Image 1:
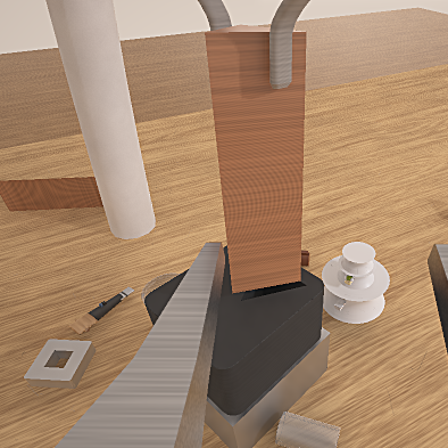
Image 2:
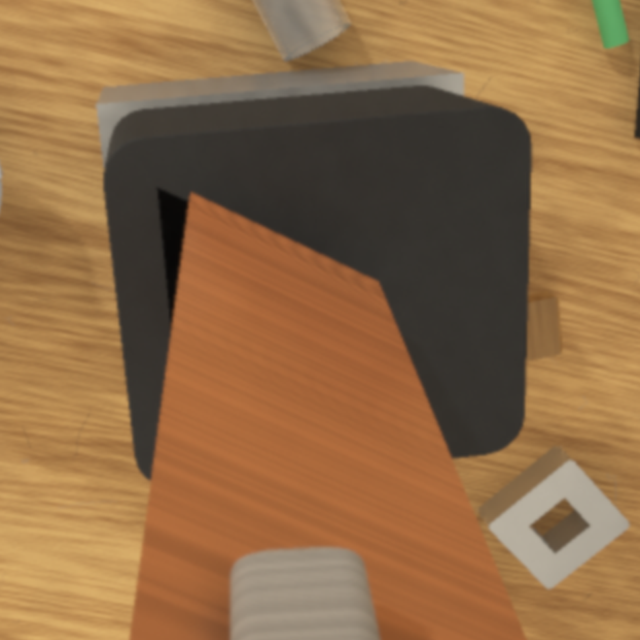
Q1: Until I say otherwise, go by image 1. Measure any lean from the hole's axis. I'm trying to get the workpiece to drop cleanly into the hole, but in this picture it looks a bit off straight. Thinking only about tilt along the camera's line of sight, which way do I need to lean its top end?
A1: Toward the camera
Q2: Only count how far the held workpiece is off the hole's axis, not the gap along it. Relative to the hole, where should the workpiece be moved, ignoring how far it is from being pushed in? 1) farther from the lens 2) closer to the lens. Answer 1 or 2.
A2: 1
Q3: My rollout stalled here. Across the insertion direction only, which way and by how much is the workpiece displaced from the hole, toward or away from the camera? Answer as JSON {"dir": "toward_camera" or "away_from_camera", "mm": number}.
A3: {"dir": "toward_camera", "mm": 4.0}
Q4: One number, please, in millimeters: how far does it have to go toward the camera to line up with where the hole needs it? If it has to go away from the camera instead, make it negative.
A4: -4.0 mm
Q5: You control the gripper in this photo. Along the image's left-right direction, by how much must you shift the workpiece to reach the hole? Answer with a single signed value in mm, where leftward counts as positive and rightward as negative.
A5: -3.8 mm
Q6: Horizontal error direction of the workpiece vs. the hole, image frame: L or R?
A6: L
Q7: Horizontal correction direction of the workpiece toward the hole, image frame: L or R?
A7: R
